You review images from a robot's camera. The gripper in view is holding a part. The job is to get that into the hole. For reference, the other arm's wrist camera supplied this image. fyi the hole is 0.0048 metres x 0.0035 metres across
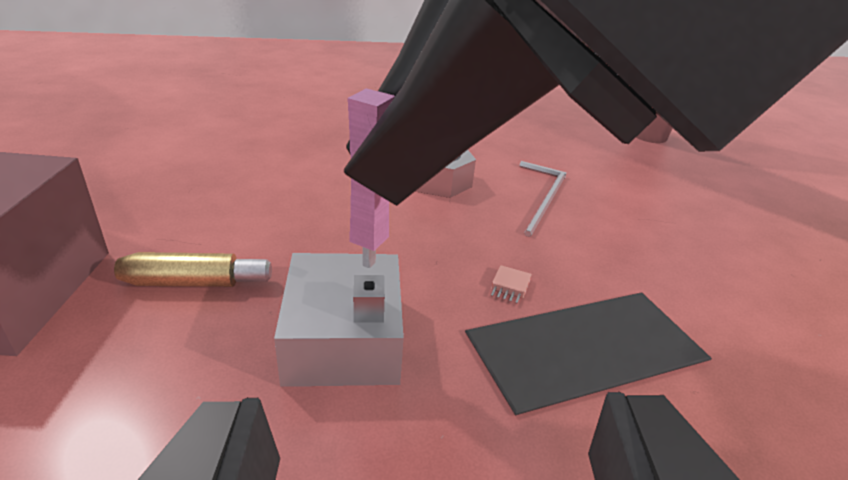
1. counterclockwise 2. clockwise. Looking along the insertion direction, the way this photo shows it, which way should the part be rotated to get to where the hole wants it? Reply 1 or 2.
1

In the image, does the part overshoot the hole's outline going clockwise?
Yes.

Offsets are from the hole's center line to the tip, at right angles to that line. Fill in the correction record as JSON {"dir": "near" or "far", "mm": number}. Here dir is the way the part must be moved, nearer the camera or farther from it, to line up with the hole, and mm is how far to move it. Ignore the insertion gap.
{"dir": "near", "mm": 6}

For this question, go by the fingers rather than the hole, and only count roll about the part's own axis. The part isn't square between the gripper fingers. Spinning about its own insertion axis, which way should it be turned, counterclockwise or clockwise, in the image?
counterclockwise

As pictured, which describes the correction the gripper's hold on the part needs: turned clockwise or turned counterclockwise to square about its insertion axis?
It needs to be turned counterclockwise.
